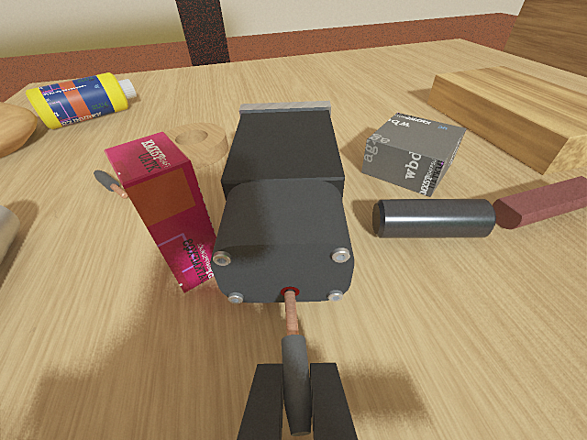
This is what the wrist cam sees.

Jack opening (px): (290, 291)
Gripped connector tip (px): (289, 292)
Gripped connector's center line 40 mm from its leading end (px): (299, 420)
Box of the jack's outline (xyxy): [284, 288, 295, 294]
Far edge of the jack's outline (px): (290, 294)
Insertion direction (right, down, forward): [-0.01, -0.69, 0.72]
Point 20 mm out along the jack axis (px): (289, 343)
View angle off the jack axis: 58°
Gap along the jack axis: 2.6 mm
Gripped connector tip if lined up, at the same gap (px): (290, 297)
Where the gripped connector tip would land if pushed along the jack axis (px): (289, 286)
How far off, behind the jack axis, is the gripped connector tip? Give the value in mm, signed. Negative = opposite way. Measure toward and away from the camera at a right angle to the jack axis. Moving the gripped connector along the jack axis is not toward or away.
-3.9
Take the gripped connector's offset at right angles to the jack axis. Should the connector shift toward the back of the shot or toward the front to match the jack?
Toward the back
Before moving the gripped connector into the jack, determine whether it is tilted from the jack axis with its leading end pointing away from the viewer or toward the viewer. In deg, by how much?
Away, 1°
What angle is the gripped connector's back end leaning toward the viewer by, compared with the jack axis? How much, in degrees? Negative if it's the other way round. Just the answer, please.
1
